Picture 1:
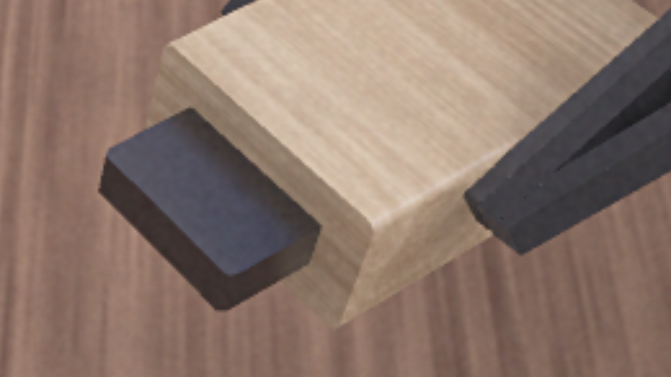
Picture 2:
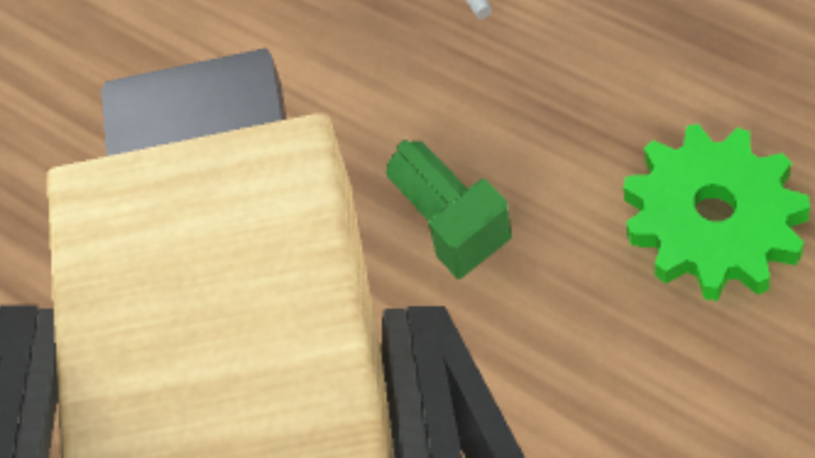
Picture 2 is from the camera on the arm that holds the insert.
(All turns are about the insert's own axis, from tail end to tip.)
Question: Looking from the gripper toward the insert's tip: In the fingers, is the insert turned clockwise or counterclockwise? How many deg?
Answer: 12° counterclockwise
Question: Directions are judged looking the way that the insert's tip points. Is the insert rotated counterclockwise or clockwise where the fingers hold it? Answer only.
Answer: counterclockwise
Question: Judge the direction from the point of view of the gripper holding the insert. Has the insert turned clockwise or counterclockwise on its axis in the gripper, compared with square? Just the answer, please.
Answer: counterclockwise
